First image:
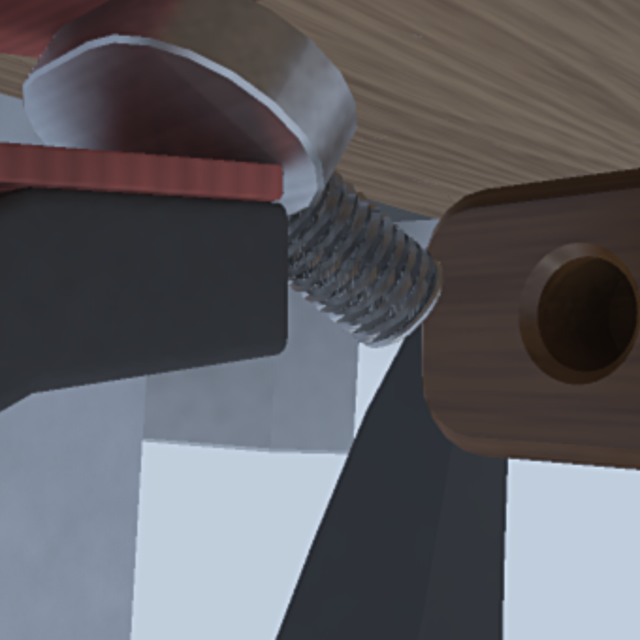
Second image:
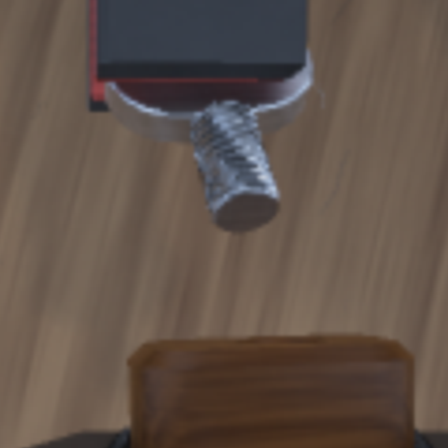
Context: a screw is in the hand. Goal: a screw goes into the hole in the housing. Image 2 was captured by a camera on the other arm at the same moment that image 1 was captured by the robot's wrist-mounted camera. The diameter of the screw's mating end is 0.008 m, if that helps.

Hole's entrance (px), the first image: [576, 314]

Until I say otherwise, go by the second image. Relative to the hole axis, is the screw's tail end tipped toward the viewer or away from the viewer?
Away

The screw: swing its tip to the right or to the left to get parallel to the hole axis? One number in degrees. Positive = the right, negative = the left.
-12

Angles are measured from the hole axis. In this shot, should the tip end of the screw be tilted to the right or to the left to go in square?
It should be tilted to the left.
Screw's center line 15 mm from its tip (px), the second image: [219, 112]

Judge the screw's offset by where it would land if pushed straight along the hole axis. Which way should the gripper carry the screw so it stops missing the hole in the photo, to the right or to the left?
It should carry it to the right.
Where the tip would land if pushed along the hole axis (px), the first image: [537, 306]
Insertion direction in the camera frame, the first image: [0.87, -0.01, 0.49]
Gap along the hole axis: 14.0 mm
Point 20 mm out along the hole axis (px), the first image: [375, 311]
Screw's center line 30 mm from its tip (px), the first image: [80, 34]
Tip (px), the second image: [246, 212]
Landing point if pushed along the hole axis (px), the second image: [248, 341]
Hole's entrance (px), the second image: [281, 340]
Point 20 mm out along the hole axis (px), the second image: [278, 158]
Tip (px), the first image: [401, 304]
